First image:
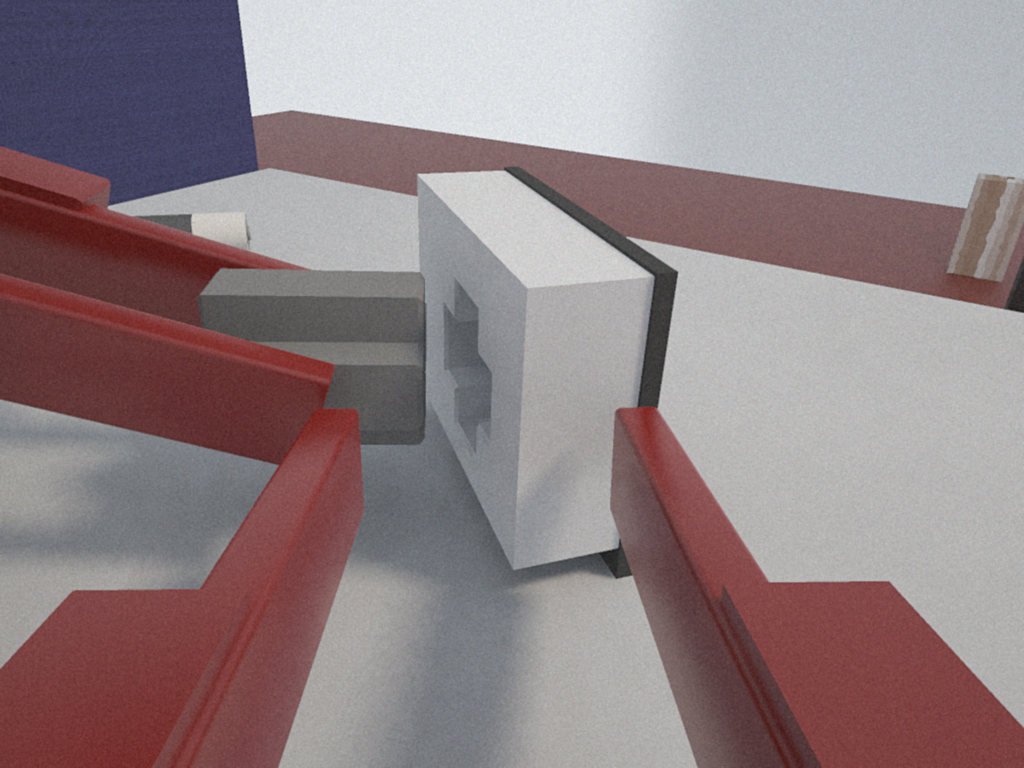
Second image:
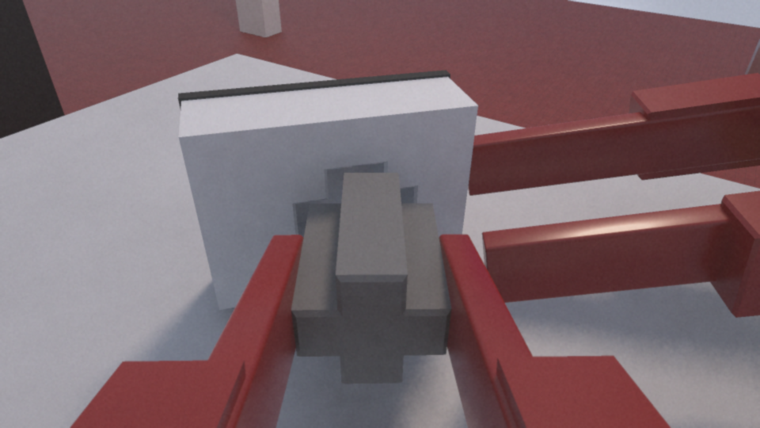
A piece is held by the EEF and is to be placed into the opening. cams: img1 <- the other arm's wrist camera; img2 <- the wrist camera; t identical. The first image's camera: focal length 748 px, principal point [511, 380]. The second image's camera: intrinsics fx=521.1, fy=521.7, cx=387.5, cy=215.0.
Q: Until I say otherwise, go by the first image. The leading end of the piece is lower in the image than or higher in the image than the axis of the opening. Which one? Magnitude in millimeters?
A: 4.3 mm higher
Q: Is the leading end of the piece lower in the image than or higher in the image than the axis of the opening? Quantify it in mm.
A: 4.3 mm higher
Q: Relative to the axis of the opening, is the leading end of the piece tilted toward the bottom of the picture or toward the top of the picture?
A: down
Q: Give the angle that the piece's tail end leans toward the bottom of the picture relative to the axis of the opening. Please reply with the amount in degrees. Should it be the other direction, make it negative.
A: -7
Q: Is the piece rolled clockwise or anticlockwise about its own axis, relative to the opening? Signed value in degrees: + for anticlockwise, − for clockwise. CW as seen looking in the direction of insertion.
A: 0
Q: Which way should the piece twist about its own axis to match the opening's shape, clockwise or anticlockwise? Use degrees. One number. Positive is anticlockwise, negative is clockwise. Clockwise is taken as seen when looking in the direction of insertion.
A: 0
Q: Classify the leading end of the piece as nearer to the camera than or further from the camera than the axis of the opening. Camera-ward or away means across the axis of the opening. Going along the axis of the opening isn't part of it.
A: nearer
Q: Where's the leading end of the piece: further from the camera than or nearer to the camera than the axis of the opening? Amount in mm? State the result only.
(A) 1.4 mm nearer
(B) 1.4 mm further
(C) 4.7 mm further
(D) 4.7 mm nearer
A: D
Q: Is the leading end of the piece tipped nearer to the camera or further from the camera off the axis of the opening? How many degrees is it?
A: 13° nearer
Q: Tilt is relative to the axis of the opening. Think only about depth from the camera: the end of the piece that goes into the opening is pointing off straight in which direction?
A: Toward the camera
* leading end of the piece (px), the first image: [424, 359]
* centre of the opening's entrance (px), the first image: [465, 371]
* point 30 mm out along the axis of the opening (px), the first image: [345, 386]
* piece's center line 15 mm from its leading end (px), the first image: [362, 358]
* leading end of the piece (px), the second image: [371, 222]
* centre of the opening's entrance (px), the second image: [357, 219]
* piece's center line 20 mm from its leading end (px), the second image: [371, 262]
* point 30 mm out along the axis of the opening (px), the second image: [380, 275]
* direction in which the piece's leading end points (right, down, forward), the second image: [-0.03, -0.57, 0.82]
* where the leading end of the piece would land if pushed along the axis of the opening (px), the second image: [363, 204]
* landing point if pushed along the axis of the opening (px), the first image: [467, 354]
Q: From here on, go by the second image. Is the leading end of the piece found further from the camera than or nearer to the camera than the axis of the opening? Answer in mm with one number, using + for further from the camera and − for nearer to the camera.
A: -5.1
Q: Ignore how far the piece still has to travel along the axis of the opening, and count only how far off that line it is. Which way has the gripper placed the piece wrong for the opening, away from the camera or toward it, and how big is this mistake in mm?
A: Toward the camera, 5.1 mm.
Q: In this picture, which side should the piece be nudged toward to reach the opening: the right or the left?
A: It should be nudged toward the left.
